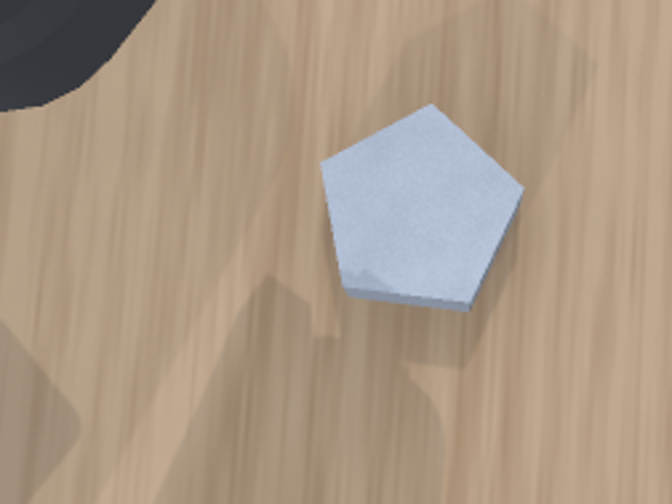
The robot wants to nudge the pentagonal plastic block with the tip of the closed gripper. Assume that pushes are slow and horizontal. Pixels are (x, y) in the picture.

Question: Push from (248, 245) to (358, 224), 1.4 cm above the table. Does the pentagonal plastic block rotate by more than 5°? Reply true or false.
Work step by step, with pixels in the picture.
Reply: In the picture, it goes mostly right.
The center of mass is at (419, 215).
The push's line passes through the center of mass.
Pushing right, through the center of mass, slides it with almost no turn.
Answer: false
